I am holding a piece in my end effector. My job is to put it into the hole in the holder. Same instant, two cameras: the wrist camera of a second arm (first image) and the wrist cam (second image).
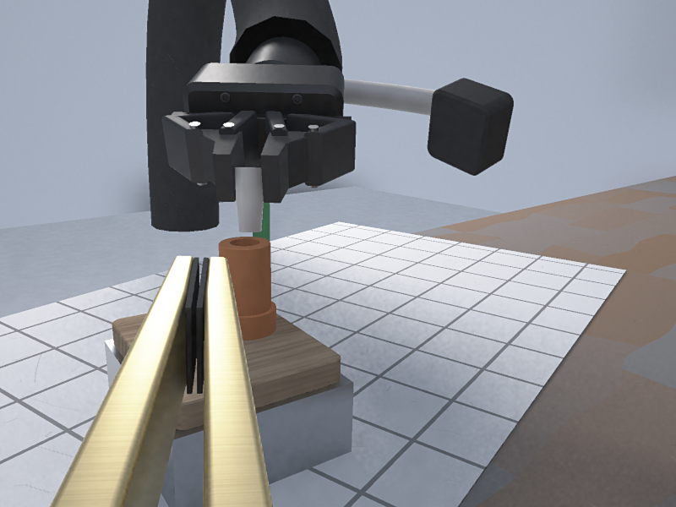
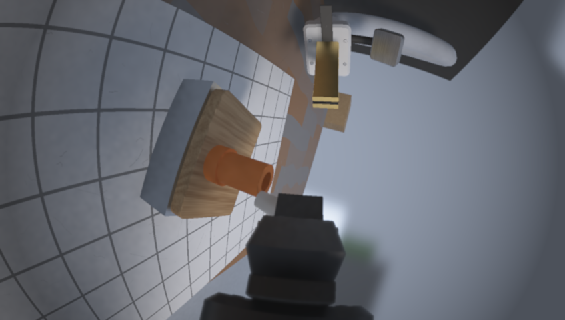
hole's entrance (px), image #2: (266, 181)
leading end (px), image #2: (258, 198)
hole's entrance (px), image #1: (244, 242)
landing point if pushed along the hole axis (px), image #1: (250, 235)

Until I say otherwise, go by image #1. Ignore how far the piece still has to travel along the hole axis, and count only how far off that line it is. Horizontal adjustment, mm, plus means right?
-2.3 mm

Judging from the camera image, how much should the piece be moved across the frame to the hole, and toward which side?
2.3 mm toward the left
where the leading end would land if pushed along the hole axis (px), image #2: (256, 197)
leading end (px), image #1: (250, 231)
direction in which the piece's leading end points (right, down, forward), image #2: [-0.86, -0.36, 0.37]
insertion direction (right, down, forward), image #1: [-0.02, 0.96, 0.27]

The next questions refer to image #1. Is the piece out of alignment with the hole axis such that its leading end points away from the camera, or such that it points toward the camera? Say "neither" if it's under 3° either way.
toward

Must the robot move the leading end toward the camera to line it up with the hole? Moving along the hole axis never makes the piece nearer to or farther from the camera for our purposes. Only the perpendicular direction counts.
yes
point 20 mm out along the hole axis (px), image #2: (298, 192)
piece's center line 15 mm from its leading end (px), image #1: (249, 196)
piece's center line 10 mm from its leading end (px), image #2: (274, 206)
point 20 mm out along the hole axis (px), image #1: (243, 194)

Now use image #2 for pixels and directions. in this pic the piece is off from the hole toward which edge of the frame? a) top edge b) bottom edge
b

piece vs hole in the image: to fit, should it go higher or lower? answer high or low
high
